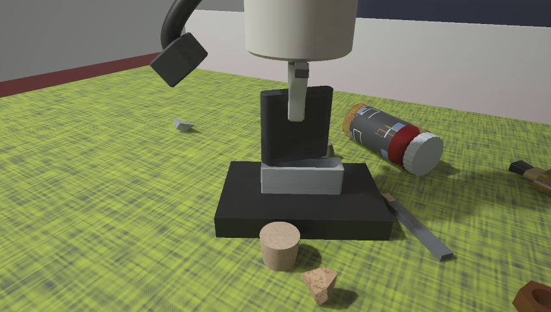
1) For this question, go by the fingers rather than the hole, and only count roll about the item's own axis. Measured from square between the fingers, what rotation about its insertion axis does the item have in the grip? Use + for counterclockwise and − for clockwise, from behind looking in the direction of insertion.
17°
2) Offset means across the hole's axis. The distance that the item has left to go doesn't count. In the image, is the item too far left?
Yes
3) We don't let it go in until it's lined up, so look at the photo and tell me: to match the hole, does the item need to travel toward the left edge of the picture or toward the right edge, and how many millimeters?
Toward the right edge, 6.6 mm
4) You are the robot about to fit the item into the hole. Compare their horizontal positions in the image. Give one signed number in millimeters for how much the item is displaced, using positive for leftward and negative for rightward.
+6.6 mm
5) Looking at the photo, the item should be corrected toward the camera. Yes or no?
Yes
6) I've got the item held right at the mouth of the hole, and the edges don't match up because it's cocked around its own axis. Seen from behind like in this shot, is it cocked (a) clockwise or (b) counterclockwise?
b
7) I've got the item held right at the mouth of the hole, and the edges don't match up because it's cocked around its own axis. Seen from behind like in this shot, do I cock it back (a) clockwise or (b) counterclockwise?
a
